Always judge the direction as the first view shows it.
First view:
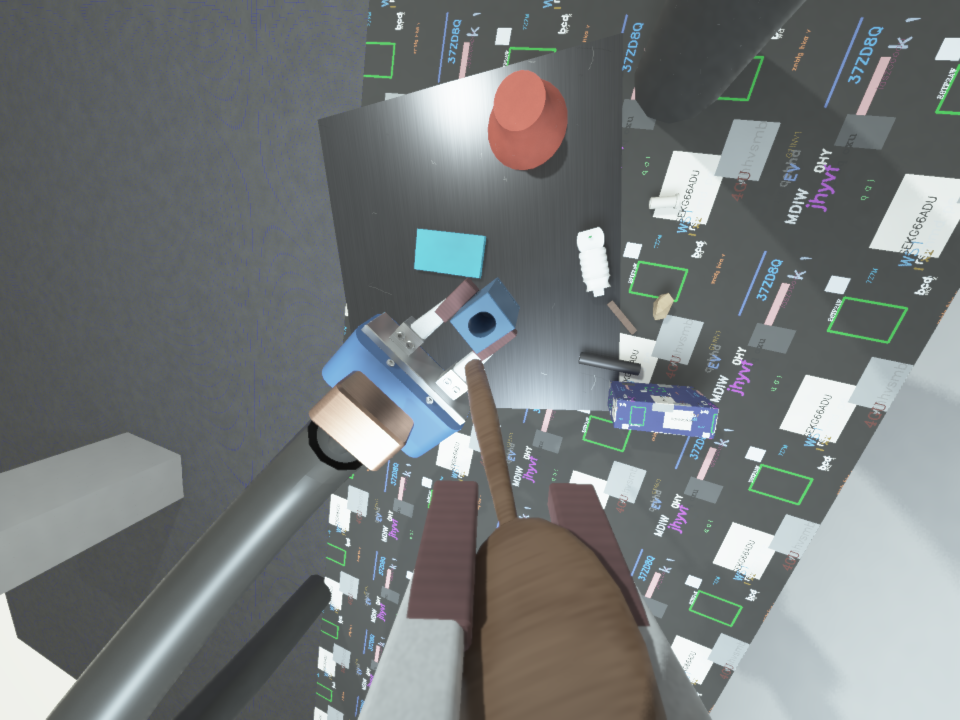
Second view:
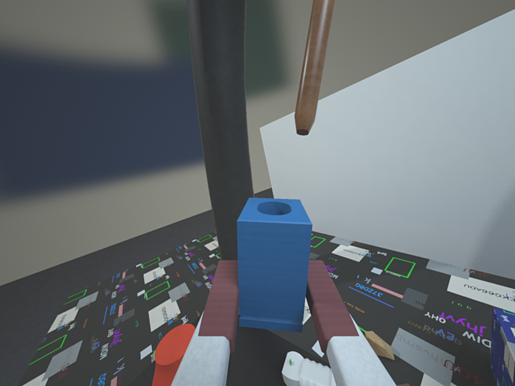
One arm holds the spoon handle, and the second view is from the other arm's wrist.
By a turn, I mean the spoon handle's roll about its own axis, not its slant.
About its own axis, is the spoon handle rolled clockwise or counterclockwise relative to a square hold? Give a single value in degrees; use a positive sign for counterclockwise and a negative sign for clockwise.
27
